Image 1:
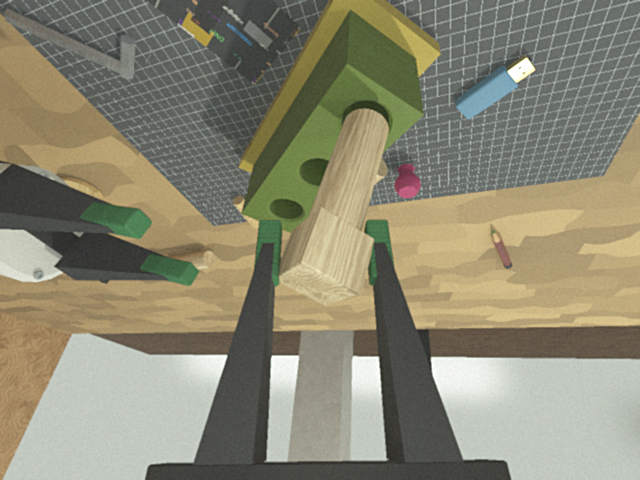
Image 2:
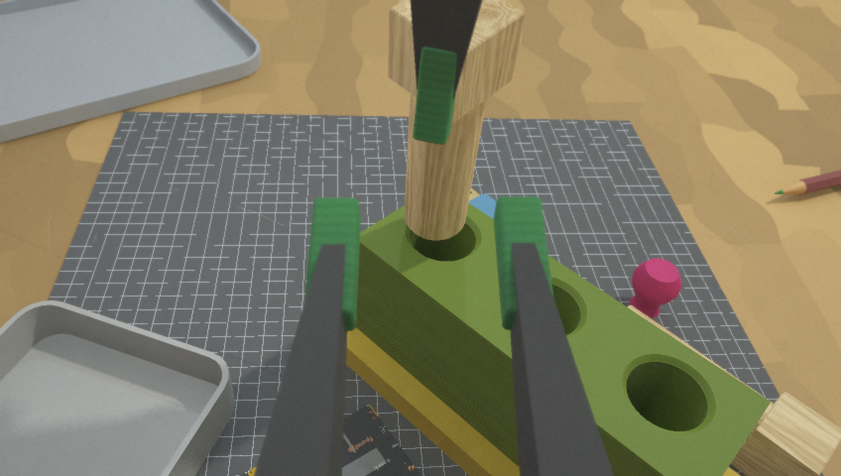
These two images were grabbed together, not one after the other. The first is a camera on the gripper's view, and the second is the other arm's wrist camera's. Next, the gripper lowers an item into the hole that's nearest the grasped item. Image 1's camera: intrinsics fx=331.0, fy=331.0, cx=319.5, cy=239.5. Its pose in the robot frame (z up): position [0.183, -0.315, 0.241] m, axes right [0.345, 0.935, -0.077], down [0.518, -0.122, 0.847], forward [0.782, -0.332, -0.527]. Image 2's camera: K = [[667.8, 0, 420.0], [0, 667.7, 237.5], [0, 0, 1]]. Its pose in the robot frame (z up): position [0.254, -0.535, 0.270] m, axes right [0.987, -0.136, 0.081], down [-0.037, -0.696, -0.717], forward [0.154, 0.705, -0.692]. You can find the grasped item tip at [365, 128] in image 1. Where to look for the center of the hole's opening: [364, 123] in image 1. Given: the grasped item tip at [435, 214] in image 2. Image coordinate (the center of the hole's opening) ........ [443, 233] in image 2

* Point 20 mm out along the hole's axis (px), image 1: [364, 148]
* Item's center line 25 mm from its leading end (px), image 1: [355, 161]
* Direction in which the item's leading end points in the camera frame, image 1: [0.28, -0.82, 0.50]
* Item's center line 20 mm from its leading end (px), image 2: [438, 182]
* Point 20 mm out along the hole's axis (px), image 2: [448, 196]
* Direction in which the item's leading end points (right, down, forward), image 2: [-0.05, 0.56, 0.83]
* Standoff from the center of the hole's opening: 9.1 mm
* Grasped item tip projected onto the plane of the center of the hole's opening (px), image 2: [432, 231]
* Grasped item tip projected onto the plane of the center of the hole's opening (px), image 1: [365, 117]
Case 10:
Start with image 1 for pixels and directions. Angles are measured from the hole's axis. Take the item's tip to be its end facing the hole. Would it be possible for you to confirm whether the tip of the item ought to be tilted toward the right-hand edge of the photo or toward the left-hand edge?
It ought to be tilted toward the left-hand edge.
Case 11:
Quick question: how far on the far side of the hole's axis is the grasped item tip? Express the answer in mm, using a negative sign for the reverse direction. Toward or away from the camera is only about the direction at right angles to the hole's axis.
-4.3
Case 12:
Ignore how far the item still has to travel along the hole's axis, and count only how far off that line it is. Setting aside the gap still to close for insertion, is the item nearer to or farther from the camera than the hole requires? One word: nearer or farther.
nearer
